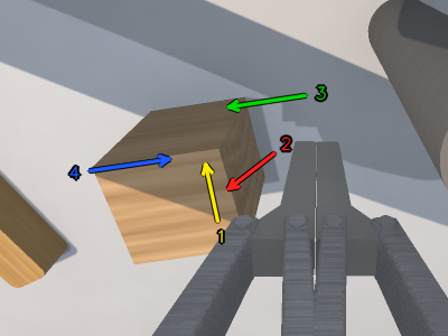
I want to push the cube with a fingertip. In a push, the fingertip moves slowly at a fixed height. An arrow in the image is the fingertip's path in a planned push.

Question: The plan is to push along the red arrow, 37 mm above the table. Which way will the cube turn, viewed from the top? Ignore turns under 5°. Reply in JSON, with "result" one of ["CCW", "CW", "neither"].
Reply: {"result": "CW"}
